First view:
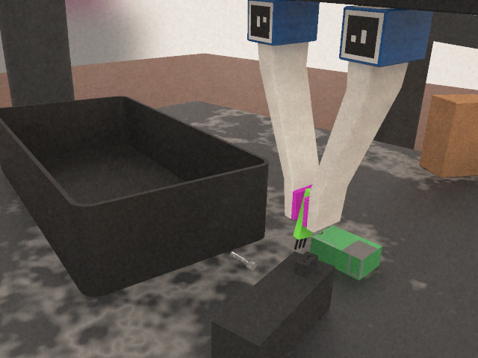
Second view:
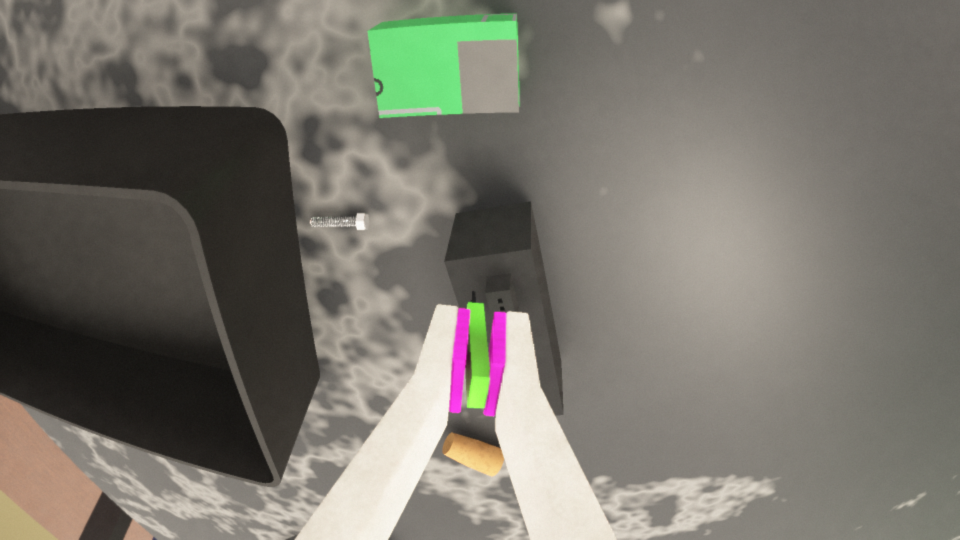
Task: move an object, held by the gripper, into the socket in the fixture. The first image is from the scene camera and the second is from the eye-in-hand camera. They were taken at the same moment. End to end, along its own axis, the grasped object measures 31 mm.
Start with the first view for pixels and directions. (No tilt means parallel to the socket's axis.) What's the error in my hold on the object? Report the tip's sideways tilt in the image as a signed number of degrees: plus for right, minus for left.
-9°

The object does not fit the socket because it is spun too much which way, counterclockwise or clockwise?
clockwise

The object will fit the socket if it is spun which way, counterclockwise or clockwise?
counterclockwise

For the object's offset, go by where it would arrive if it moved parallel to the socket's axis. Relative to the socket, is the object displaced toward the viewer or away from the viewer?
Away from the viewer

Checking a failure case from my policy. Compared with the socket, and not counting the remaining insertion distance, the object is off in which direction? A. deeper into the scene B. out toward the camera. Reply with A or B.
A

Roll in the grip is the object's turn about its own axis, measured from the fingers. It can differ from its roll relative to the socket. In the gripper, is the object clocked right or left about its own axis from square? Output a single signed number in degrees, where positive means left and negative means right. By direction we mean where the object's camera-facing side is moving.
2

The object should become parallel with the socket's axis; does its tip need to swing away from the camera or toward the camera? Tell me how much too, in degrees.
toward, 1°
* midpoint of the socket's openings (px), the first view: (306, 258)
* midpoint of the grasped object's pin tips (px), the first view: (299, 248)
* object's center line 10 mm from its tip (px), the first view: (304, 230)
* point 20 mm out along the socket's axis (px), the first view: (310, 219)
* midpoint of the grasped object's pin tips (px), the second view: (472, 301)
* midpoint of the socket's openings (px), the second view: (501, 308)
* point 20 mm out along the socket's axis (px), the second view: (497, 368)
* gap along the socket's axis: 1.0 mm
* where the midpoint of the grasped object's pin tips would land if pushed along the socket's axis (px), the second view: (472, 298)
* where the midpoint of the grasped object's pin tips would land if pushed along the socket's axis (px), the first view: (299, 250)

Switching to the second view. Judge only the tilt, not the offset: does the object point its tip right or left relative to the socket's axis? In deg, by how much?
left, 7°

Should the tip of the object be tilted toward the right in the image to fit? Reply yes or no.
yes

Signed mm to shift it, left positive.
-7.4 mm

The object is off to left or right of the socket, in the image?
Left
